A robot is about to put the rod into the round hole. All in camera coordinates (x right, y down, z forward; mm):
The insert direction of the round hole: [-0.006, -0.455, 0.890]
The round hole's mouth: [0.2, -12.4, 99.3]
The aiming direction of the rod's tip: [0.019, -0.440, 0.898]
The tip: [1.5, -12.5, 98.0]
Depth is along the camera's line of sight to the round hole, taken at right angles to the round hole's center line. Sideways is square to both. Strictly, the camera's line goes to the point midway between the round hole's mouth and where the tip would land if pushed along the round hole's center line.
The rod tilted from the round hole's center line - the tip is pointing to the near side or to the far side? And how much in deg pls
far side, 1 degree
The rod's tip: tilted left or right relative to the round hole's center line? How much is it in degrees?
right, 1 degree
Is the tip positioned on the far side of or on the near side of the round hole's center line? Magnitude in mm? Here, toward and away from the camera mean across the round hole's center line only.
near side, 0.6 mm
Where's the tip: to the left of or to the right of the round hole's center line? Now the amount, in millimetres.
right, 1.3 mm
